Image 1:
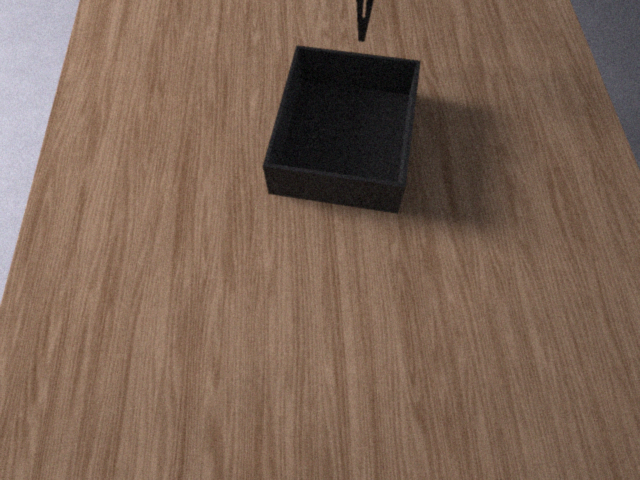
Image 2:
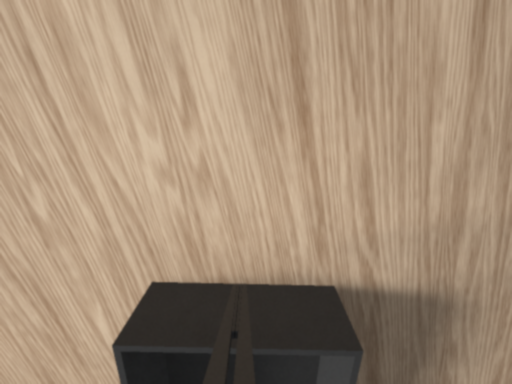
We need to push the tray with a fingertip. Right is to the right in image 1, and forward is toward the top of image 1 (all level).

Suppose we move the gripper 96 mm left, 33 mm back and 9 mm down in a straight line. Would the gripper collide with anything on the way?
Yes
